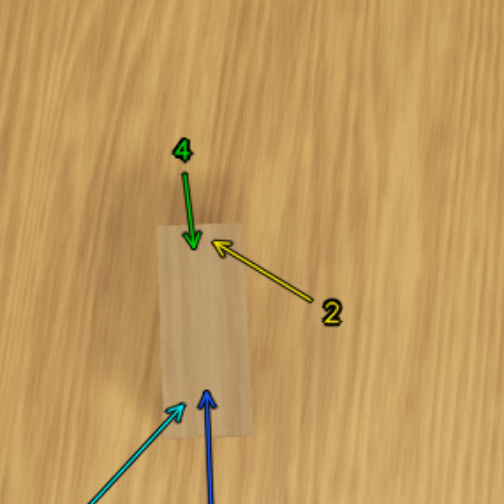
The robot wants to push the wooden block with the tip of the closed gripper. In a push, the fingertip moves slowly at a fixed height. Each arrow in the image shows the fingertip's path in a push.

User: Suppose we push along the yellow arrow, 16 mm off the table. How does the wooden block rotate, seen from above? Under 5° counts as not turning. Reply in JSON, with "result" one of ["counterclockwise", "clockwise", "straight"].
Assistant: {"result": "counterclockwise"}
